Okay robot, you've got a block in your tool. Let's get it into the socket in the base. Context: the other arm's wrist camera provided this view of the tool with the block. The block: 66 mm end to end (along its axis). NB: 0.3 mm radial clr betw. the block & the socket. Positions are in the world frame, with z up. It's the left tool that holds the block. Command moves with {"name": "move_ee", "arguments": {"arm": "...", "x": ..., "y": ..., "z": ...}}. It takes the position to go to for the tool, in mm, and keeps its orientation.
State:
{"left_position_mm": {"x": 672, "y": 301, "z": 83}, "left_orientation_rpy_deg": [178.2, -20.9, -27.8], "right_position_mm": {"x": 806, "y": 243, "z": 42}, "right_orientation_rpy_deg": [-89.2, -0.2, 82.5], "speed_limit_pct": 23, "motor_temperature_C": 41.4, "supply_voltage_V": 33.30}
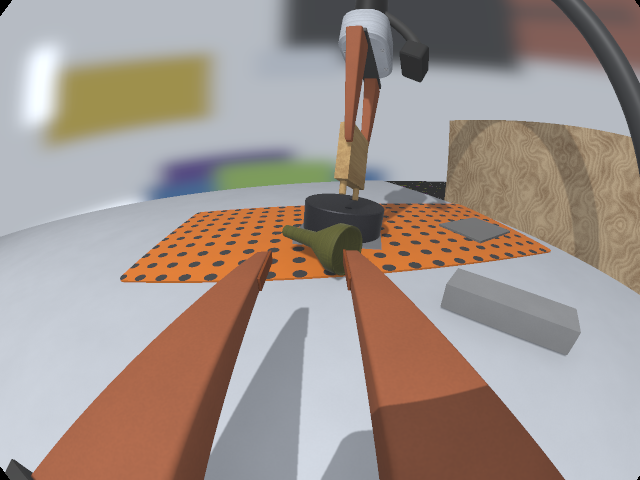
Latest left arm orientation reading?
[178.2, -20.9, -27.8]
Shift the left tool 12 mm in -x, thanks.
{"name": "move_ee", "arguments": {"arm": "left", "x": 660, "y": 301, "z": 83}}
